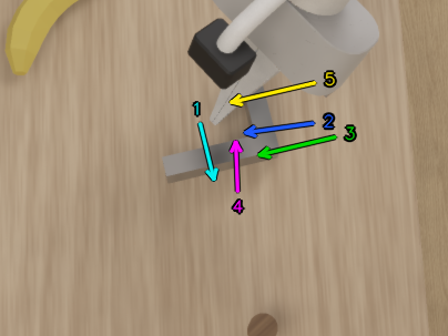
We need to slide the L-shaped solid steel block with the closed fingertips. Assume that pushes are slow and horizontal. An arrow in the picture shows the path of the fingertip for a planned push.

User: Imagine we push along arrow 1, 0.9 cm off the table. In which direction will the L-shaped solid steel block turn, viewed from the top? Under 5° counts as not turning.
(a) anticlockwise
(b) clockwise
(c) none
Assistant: a
